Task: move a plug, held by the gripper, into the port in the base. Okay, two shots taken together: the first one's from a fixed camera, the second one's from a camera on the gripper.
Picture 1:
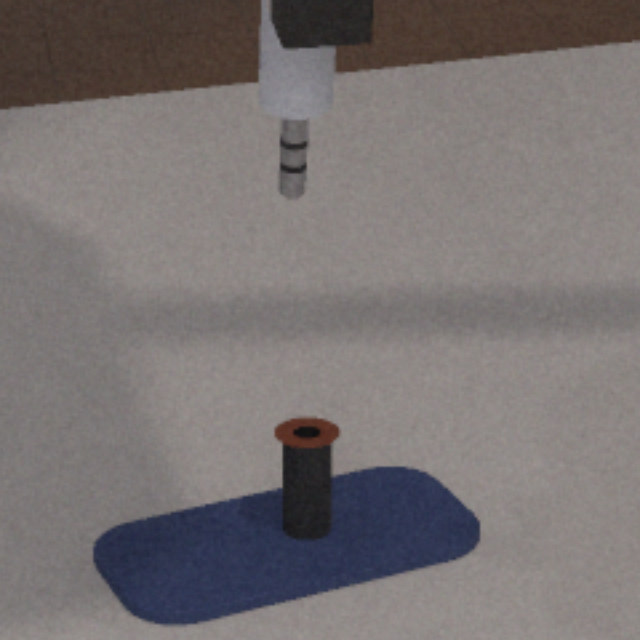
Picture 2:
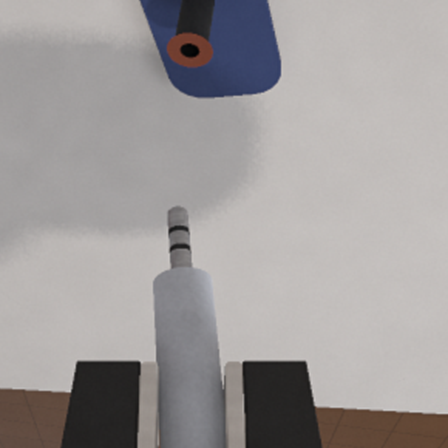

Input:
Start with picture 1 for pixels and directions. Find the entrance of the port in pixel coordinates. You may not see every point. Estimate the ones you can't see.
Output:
(307, 432)

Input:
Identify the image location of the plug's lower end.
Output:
(291, 194)

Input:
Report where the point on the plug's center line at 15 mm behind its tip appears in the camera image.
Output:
(295, 94)

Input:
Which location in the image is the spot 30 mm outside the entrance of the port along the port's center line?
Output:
(306, 230)

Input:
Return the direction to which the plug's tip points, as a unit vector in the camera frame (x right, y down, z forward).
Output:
[-0.07, 0.83, 0.56]

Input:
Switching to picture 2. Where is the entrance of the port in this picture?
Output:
(189, 50)

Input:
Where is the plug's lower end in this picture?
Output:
(177, 210)

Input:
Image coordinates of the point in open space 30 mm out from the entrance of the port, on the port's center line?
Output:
(168, 171)

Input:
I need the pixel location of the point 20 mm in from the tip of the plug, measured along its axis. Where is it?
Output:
(184, 316)

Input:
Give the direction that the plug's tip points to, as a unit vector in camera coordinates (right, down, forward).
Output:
[-0.07, -0.79, 0.61]

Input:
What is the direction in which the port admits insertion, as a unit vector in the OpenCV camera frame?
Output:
[0.12, -0.78, 0.61]

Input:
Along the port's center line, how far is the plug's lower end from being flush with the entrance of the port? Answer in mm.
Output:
36.2 mm

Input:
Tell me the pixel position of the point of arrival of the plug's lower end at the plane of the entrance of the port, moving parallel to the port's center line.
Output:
(201, 60)

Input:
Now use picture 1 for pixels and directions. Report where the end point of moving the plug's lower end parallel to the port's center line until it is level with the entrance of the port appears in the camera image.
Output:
(292, 441)

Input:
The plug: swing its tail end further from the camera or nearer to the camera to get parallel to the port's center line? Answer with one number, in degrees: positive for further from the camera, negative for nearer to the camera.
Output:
10.6

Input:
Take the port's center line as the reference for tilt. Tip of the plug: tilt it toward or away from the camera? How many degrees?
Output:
Toward, 10.6°

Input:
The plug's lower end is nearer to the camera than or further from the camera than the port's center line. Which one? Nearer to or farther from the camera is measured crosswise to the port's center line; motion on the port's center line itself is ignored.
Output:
Nearer

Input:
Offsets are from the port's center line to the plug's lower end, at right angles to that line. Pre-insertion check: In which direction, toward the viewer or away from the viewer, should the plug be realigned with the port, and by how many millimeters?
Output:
Away from the viewer, 2.6 mm

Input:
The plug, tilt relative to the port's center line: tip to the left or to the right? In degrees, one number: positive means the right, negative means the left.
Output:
-2.1
